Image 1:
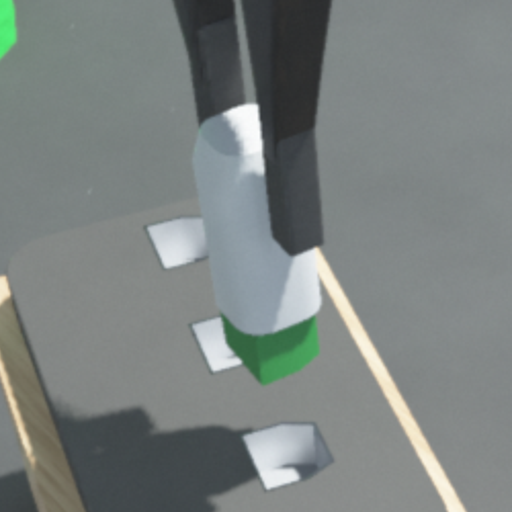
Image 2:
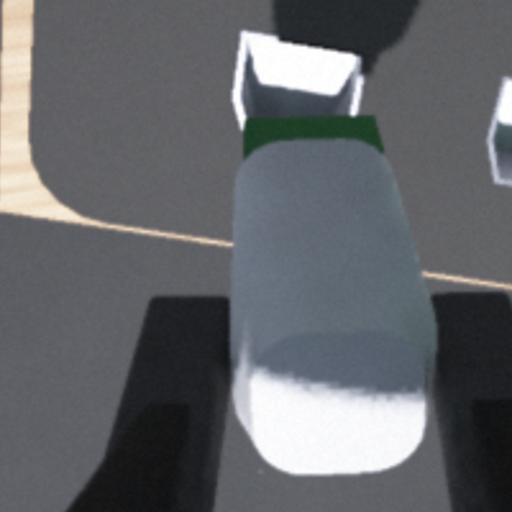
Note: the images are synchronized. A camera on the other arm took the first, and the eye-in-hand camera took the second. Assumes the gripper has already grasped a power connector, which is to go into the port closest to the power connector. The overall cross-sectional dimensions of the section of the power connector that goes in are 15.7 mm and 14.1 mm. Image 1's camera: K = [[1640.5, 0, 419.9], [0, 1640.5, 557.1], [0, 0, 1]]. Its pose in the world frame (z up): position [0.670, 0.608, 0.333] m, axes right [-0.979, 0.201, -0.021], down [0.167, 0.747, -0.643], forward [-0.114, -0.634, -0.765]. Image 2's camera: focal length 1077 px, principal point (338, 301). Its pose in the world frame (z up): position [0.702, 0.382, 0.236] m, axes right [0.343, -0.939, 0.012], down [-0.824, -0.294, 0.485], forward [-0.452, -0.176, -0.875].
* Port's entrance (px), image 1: (288, 452)
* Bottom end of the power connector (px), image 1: (275, 352)
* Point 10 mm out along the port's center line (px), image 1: (284, 418)
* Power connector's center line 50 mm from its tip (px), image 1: (245, 131)
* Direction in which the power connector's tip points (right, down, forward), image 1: [0.04, 0.68, 0.73]
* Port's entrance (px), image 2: (296, 97)
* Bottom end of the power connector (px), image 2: (310, 170)
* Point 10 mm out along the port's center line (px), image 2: (295, 120)
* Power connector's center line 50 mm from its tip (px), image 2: (338, 403)
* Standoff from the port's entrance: 2.60 cm
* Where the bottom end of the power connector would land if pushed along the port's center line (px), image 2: (312, 102)
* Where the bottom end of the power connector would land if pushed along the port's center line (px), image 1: (286, 444)

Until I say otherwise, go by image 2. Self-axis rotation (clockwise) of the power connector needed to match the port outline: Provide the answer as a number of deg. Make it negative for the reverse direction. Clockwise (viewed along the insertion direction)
+10

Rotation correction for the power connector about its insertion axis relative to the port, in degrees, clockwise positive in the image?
+10

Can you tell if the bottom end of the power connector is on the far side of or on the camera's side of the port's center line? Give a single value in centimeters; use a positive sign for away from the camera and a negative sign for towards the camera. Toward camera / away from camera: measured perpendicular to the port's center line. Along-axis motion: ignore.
+0.06

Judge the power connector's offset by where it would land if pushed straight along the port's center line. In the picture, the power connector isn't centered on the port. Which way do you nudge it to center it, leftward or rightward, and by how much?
Leftward, 2.3 mm

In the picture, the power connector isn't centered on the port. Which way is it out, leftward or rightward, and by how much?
Rightward, 2.3 mm

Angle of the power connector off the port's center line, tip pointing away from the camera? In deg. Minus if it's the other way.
0

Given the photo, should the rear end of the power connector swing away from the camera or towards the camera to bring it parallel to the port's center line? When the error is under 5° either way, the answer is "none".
none

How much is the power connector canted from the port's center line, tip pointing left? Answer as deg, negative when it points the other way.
+3

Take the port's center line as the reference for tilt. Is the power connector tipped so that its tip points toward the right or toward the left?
Its tip points toward the left.
